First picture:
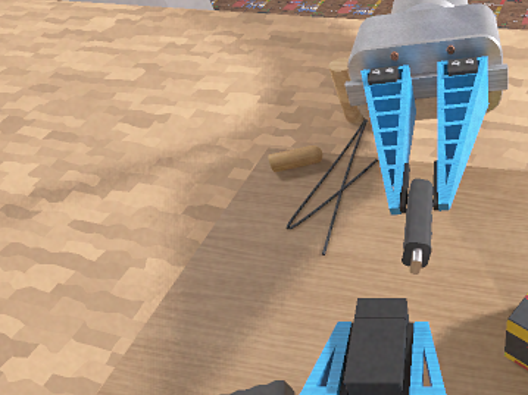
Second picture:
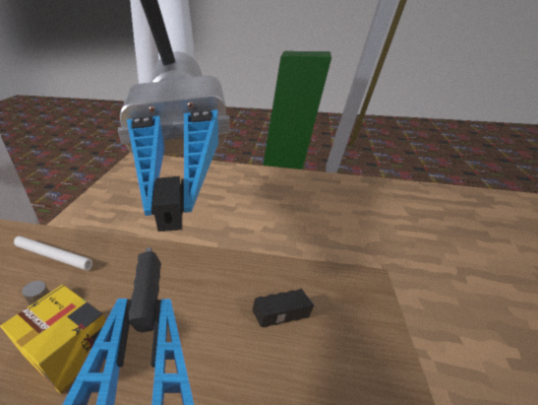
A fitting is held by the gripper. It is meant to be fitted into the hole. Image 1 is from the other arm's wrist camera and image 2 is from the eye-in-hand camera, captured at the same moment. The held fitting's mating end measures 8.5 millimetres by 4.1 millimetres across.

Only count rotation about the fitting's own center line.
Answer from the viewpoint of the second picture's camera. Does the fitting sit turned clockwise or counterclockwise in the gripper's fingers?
Counterclockwise

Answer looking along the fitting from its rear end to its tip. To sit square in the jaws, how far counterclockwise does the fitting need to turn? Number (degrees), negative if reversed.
-19

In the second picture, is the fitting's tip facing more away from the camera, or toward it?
Away

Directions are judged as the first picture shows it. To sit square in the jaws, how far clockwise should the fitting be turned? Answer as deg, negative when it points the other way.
-19

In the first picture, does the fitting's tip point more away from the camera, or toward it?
Toward

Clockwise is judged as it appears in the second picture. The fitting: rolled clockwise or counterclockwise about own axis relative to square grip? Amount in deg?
19° counterclockwise
